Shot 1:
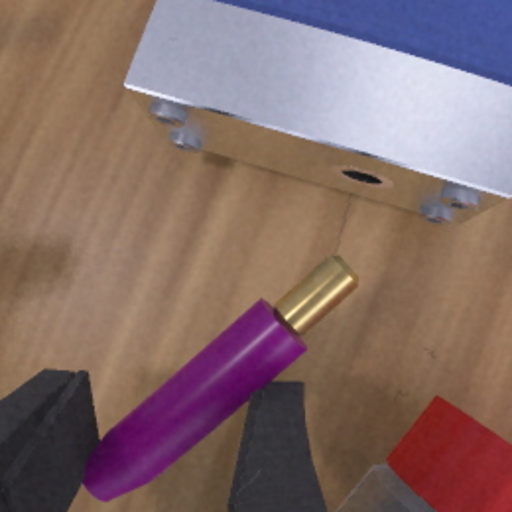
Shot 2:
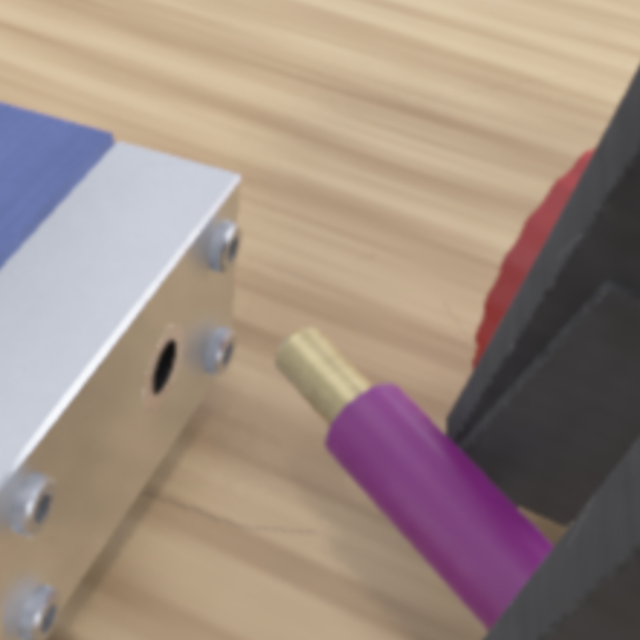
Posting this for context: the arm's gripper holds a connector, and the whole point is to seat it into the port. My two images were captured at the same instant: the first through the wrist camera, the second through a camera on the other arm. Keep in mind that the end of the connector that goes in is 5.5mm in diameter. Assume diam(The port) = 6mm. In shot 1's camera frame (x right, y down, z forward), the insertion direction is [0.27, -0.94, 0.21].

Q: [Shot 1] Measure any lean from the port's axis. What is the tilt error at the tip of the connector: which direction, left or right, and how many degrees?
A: Right, 32°
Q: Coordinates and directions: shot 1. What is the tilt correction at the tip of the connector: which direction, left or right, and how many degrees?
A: Left, 32°
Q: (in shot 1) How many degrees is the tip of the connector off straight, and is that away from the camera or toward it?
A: 4°, toward the camera
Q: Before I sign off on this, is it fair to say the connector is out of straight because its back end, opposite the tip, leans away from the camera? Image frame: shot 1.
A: Yes
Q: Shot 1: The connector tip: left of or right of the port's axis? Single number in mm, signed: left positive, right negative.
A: -2
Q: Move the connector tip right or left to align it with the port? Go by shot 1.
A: left
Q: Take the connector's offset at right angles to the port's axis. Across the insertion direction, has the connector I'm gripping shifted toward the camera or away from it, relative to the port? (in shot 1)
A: It has shifted toward the camera.
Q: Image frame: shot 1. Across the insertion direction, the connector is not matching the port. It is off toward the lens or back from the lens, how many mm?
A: Toward the lens, 7 mm.
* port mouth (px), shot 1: [362, 177]
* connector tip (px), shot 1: [348, 266]
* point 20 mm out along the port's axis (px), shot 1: [323, 314]
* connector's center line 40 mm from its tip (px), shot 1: [124, 460]
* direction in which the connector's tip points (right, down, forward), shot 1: [0.74, -0.66, 0.09]
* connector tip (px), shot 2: [293, 344]
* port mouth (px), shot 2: [164, 367]
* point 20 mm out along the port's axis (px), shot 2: [350, 428]
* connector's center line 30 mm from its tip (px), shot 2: [503, 569]
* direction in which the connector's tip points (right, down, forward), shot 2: [-0.52, -0.59, 0.62]
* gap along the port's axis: 13 mm
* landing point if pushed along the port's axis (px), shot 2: [169, 305]
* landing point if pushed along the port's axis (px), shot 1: [376, 168]
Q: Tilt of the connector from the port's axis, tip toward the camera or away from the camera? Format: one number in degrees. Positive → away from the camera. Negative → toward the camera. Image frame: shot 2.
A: +21
